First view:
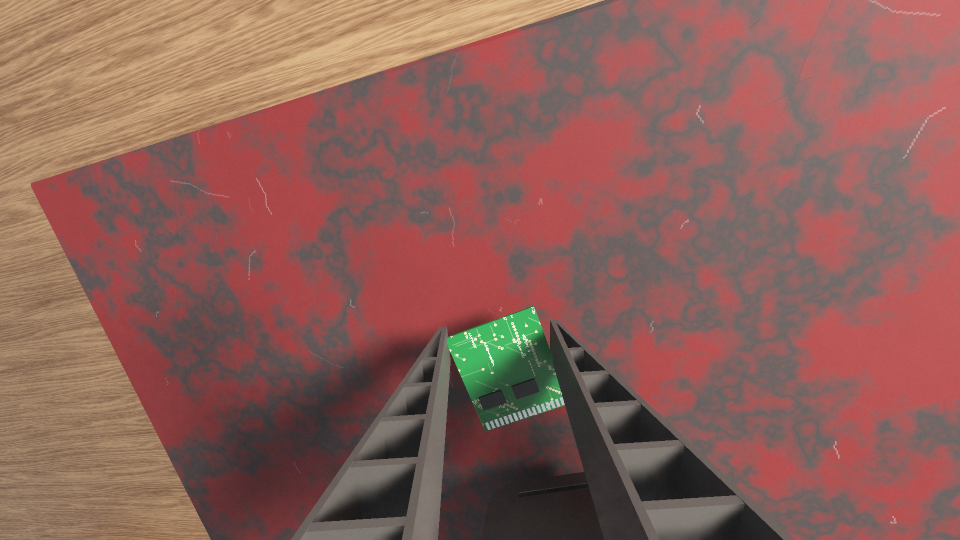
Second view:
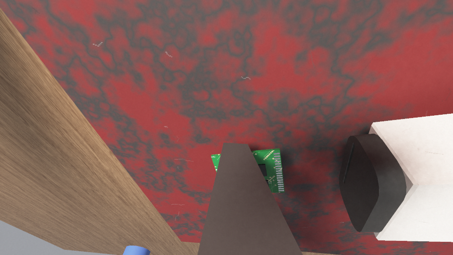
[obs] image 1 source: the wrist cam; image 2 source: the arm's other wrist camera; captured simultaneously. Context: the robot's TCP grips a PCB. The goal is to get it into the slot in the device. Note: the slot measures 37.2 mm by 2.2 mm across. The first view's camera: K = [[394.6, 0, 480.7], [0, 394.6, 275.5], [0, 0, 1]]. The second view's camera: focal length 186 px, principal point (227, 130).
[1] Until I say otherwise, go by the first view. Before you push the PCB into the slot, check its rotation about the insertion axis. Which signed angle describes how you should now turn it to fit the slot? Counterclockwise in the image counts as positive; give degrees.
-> -11.7°

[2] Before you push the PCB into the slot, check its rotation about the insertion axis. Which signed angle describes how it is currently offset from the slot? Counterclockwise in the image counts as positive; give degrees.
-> +11.7°

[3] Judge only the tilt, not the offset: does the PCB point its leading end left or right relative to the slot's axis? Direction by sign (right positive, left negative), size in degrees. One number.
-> 0.1

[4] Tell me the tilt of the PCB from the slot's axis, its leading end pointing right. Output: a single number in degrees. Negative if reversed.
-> 0.1
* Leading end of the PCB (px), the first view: (527, 416)
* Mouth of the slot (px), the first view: (559, 489)
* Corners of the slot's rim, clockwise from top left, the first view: (519, 492), (602, 480), (603, 485), (518, 496)
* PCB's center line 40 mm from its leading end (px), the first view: (492, 331)
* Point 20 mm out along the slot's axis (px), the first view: (544, 451)
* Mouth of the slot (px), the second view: (348, 165)
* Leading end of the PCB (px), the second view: (282, 171)
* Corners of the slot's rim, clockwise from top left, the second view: (353, 143), (354, 146), (344, 184), (343, 181)
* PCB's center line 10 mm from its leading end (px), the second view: (266, 172)
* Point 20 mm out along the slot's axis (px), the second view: (312, 168)
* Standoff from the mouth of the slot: 37.9 mm
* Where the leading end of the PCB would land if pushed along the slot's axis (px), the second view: (348, 167)
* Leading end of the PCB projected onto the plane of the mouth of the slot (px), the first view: (556, 490)
